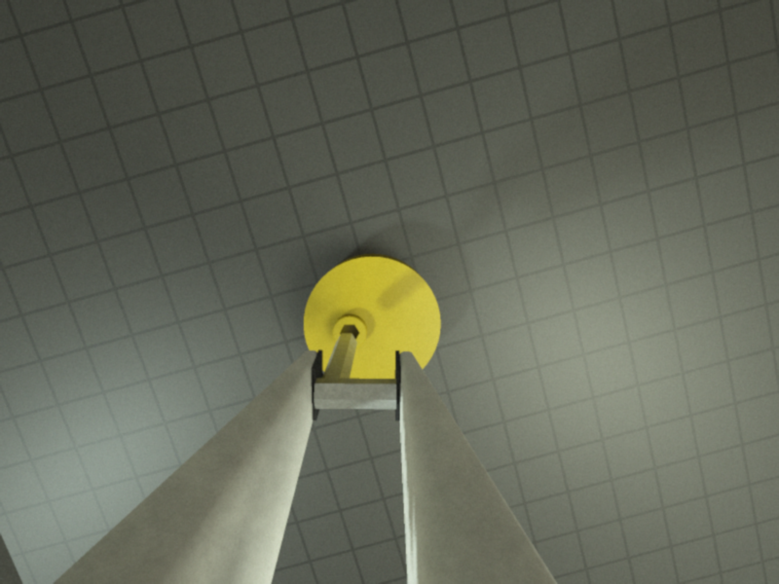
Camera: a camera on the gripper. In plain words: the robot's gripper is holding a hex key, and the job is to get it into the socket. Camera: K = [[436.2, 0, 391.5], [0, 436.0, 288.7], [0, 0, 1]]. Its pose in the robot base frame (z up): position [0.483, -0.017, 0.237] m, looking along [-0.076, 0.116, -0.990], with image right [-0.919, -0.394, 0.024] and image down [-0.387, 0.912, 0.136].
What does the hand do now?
Twist the hex key 2° anticlockwise, as seen from its rear end. Then push it straight in.
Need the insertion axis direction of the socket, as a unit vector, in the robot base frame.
[0.00, 0.00, -1.00]
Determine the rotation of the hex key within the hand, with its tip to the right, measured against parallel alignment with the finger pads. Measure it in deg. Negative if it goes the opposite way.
0
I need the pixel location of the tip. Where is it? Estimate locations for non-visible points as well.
(346, 342)
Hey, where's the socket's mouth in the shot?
(349, 333)
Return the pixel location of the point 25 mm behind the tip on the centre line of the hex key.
(341, 359)
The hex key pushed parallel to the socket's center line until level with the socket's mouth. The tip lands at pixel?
(349, 333)
